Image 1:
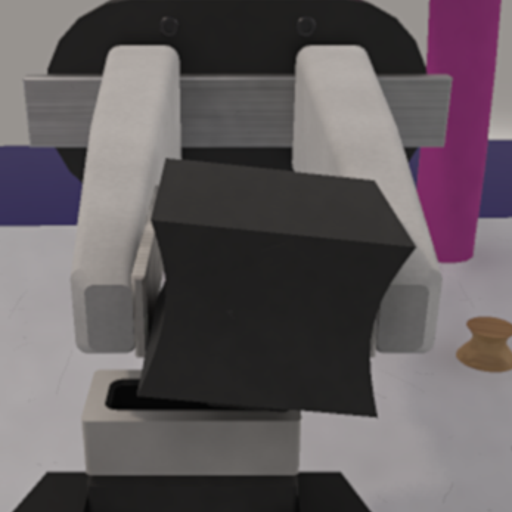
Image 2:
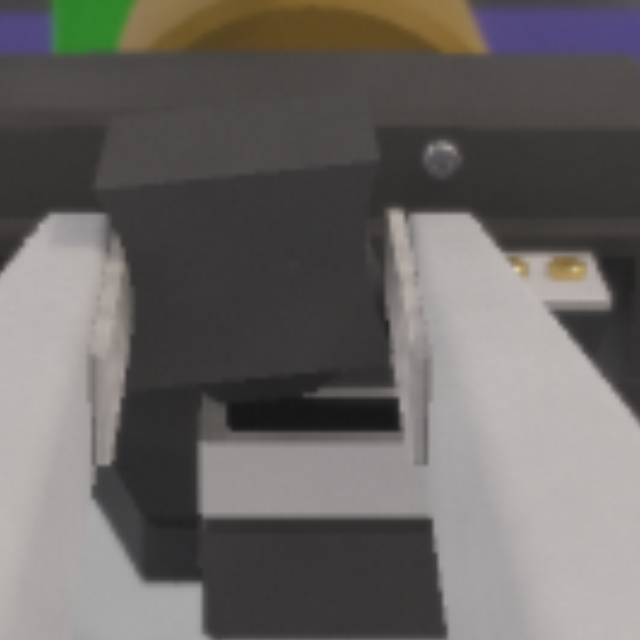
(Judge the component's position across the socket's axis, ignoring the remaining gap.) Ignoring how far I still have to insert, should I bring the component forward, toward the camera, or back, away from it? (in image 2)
I should bring it forward.

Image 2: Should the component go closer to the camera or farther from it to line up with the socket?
Closer

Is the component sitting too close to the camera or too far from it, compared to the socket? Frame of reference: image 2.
Too far

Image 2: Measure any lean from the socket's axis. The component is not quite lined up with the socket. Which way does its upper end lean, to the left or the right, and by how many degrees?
To the left, 6°

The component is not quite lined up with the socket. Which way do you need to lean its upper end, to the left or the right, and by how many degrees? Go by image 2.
To the right, 6°

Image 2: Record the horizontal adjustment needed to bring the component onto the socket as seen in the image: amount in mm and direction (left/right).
7.2 mm right

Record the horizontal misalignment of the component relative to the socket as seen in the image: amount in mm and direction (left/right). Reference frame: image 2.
7.2 mm left

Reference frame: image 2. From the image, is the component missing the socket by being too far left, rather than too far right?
Yes
